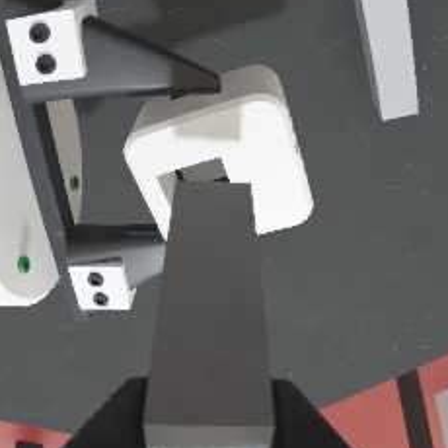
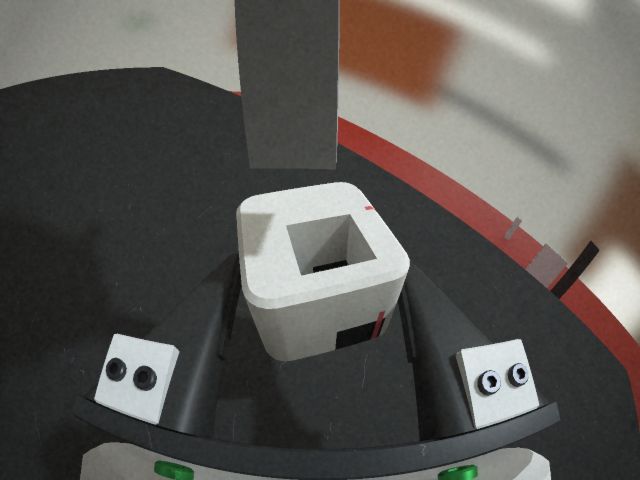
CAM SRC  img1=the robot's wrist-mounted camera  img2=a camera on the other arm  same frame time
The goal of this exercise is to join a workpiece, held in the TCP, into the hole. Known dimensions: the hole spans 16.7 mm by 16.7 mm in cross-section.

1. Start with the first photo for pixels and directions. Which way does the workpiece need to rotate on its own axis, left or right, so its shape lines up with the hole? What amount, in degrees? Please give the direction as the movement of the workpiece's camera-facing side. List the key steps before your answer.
Across its tip, its midline runs from (176,213) to (249,214)
Matched to the hole, that would run from (178,223) to (247,203)
So it's rolled about 20° right
Final answer: Left, 20 degrees

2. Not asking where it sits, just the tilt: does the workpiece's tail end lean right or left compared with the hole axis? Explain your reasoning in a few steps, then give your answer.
Tip at (212,213)
50 mm back along its center line: (209,405)
If it were straight, that would be at (196,405)
The difference has a component of 13.0 px right
At about 7.28 px/mm, that's 13.0 / 7.28 = 1.8 mm
Its tail end leans asin(1.8 / 50) = 2° that way, so its tip points left
Final answer: Right

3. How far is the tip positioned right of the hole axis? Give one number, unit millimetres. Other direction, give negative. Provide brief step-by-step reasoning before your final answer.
Tip at (212,213), hole at (199,194)
Gap along the axis ≈ 19.5 mm
Pushed straight in, it lands at (216,172)
Its miss has a component of 14.2 px right
Scale that way ≈ 4.13 px/mm
Offset = 14.2 / 4.13 = 3.4 mm
Final answer: 3.4

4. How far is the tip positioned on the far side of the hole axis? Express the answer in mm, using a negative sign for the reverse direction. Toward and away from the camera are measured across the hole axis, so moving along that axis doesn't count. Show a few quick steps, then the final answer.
The first photo: tip at (212,213), hole at (199,194)
The second photo: tip at (298,152), hole at (328,240)
Let g be the gap along the axis, d the offset away from the first photo's camera, and s the offset to the right in the first photo
s ≈ 3.4 mm
In the first photo it looks 3.5 mm out along the axis: 0.49 g + 0.87 d - 0.02 s = 3.5
In the second photo it looks 17.3 mm out along the axis: 0.74 g - 0.09 d + 0.67 s = 17.3
Solving: g = 19.5 mm, d = -6.9 mm
Final answer: -6.9
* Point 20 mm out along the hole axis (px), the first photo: (193,239)
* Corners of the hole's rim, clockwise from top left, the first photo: (155,176), (220,156), (242,213), (180,230)
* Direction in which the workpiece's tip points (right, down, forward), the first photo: [0.01, -0.72, 0.69]
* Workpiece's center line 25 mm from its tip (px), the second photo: (293,24)
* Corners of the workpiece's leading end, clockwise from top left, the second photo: (270,140), (337,141), (335,169), (250,168)
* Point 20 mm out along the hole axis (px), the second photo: (329,159)
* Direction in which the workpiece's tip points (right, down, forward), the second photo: [0.00, 0.77, 0.64]
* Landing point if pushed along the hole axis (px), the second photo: (302,228)
